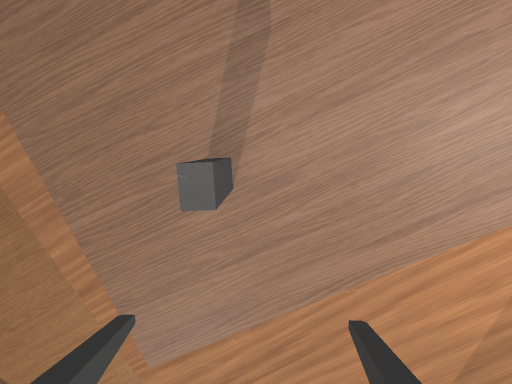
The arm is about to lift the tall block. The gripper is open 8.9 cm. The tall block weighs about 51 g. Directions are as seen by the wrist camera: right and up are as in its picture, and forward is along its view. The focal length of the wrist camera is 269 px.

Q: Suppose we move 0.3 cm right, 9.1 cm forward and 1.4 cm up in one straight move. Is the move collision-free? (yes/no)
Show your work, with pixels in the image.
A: Path of the gripper's tip: (240, 321) to (251, 244)
Height above the table: 14.6 cm to 5.4 cm
Nothing is in the way.
Answer: yes
